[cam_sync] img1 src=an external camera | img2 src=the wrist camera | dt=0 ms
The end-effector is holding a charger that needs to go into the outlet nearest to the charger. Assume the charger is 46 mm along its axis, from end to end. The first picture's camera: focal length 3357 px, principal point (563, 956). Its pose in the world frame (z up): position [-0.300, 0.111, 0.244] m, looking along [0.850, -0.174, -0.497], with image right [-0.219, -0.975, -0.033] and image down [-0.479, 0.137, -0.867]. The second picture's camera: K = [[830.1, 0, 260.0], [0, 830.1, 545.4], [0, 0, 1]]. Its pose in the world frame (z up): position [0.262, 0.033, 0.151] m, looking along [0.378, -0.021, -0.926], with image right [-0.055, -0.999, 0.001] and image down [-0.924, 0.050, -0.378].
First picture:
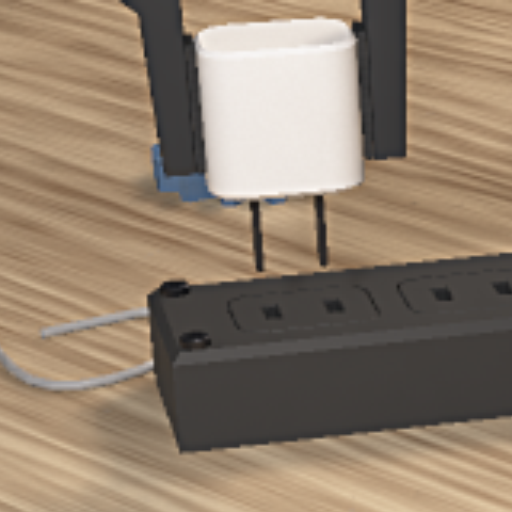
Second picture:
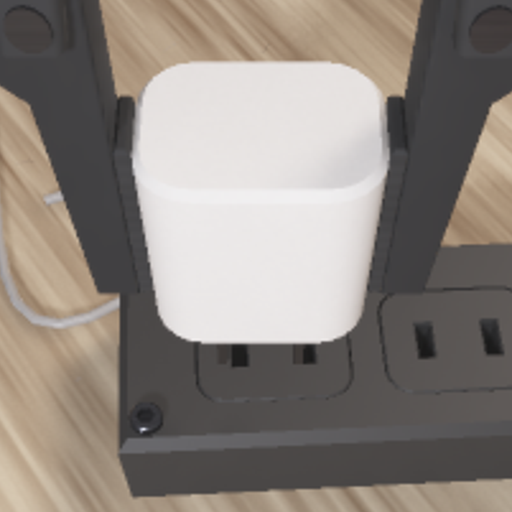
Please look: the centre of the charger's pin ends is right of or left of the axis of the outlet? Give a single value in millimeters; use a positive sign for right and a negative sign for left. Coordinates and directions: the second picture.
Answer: -2.2
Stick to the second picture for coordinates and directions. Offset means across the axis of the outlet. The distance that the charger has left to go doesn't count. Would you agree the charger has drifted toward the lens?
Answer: Yes
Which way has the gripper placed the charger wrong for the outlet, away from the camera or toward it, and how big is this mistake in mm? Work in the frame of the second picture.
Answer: Toward the camera, 9.7 mm.
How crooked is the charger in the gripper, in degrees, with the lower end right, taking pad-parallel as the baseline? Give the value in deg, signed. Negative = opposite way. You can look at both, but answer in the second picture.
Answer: 0
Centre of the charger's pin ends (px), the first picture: (291, 265)
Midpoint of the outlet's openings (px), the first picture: (302, 308)
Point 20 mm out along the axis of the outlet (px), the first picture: (295, 212)
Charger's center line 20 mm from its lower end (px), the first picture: (284, 166)
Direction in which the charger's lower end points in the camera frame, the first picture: [0.03, 0.87, 0.50]
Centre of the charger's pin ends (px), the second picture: (260, 350)
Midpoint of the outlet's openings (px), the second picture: (272, 346)
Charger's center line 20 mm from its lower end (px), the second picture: (260, 269)
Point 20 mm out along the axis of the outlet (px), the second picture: (274, 274)
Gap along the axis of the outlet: 12.5 mm
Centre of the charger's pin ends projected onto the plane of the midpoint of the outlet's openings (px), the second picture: (260, 390)
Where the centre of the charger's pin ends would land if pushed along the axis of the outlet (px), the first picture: (296, 325)
